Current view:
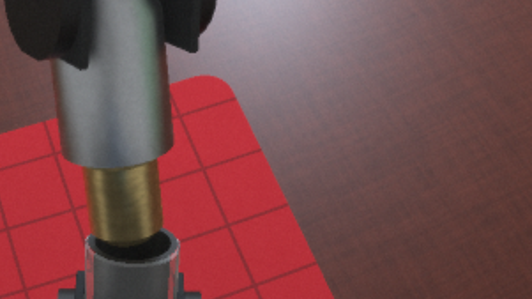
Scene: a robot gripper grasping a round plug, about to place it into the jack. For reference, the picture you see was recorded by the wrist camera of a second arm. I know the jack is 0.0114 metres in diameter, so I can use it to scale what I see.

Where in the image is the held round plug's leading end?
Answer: [127, 234]
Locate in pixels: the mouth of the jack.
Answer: [132, 241]
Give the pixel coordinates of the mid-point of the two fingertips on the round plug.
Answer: [108, 45]
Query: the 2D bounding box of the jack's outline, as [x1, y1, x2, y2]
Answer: [94, 224, 171, 260]
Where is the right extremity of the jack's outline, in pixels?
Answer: [171, 243]
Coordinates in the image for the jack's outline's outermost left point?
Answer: [94, 239]
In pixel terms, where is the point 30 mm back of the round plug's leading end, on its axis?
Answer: [106, 35]
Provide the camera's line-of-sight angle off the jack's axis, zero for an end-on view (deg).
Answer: 62°
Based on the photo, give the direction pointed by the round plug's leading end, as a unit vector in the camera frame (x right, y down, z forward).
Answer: [0.09, 0.98, 0.17]
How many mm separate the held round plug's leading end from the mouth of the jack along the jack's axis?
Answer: 2 mm
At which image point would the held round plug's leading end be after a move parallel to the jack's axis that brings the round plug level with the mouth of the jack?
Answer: [127, 247]
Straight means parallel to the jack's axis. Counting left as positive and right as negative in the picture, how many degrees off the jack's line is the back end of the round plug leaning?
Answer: 8°
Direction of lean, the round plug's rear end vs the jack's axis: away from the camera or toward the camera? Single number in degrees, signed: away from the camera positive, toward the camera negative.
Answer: 1
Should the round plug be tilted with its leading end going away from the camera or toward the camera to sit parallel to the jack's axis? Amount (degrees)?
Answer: Away, 1°
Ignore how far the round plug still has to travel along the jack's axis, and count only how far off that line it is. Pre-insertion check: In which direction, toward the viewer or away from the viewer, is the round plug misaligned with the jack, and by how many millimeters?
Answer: Toward the viewer, 2 mm
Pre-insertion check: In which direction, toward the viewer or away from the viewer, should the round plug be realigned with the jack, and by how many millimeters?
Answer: Away from the viewer, 2 mm
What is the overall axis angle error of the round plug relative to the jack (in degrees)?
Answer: 8°
